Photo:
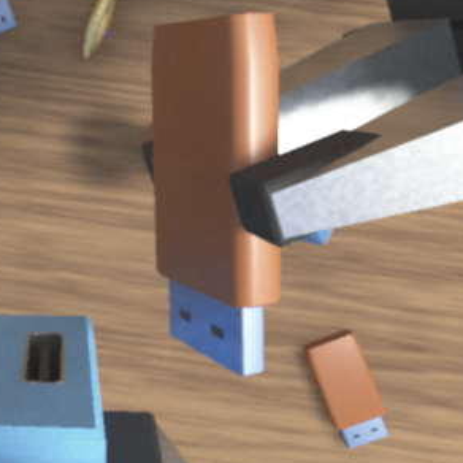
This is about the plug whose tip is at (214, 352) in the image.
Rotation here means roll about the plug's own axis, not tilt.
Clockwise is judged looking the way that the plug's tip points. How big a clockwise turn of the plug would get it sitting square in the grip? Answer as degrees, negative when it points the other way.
10.3

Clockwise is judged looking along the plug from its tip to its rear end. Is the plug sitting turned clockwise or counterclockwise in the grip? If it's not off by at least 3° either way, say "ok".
clockwise
